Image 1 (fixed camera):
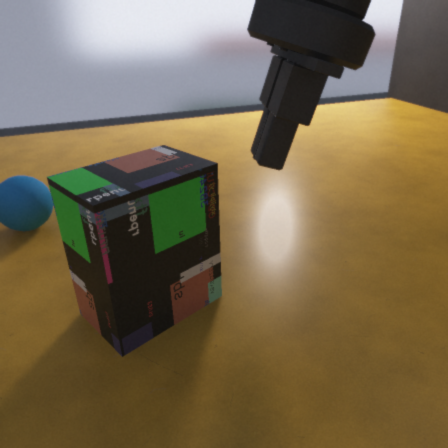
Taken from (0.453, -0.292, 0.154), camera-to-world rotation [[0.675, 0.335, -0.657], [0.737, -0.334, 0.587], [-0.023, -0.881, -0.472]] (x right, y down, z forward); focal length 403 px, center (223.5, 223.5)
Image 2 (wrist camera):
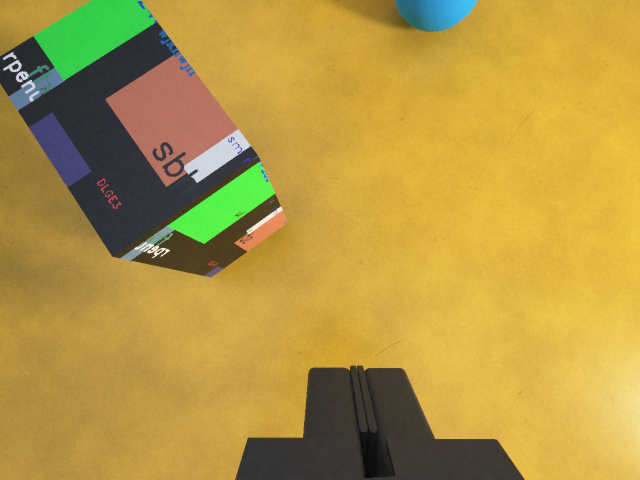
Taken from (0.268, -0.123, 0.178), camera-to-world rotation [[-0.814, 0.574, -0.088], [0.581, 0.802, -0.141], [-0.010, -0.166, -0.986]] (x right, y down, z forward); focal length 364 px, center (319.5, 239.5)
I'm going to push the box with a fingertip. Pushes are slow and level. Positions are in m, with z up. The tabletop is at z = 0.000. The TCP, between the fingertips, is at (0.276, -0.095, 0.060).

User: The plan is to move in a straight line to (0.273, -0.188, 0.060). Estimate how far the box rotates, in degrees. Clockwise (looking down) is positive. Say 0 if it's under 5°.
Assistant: -8

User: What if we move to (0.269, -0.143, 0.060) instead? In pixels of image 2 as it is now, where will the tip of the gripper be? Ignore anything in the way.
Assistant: (284, 252)
